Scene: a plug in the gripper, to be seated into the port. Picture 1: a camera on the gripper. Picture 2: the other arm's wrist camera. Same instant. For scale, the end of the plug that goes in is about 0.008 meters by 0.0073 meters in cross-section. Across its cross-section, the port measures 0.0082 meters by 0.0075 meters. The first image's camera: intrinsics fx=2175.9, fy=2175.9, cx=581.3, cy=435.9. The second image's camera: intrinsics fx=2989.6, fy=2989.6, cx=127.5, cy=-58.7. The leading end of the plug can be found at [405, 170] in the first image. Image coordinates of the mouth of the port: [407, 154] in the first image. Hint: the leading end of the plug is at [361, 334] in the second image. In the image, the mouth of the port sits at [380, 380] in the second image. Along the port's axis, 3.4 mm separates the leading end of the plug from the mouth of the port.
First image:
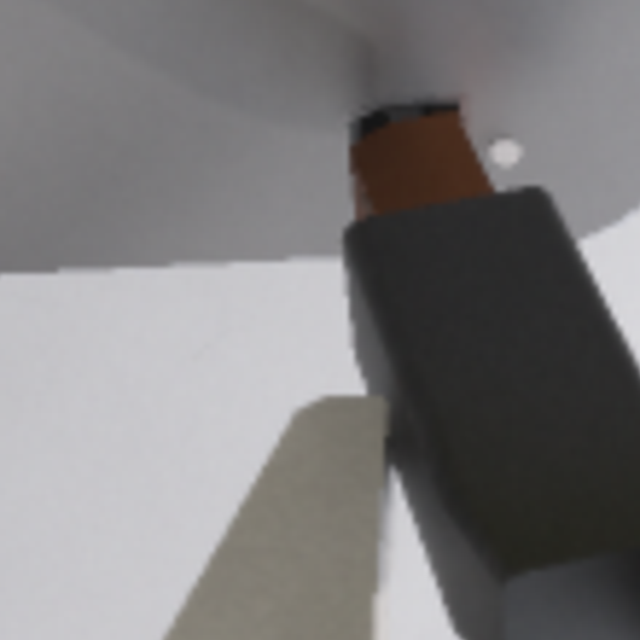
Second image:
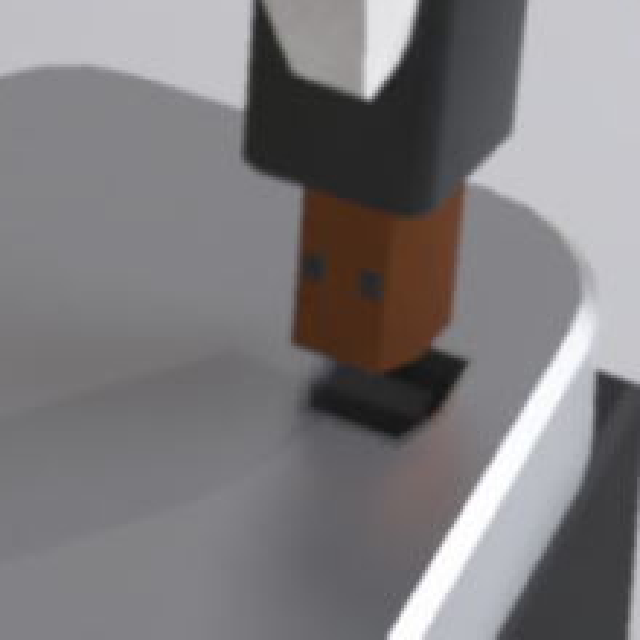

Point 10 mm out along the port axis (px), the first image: [405, 246]
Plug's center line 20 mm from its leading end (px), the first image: [484, 352]
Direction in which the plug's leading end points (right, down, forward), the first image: [-0.29, -0.63, 0.72]
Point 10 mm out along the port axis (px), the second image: [380, 257]
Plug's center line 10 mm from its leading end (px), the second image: [375, 183]
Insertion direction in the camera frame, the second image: [0.05, 0.79, 0.61]
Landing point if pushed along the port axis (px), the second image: [361, 374]
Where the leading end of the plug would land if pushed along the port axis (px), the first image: [405, 140]
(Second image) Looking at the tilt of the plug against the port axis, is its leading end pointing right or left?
Left
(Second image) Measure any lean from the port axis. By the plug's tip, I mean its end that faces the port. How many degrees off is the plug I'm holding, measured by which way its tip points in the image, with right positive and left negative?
-5°
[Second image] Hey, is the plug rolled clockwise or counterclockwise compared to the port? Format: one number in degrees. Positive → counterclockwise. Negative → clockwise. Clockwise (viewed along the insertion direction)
-1
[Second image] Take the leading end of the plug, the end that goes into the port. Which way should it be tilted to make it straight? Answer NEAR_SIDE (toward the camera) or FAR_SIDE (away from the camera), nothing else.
FAR_SIDE
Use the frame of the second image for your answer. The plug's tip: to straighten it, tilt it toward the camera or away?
Away, by 14°.
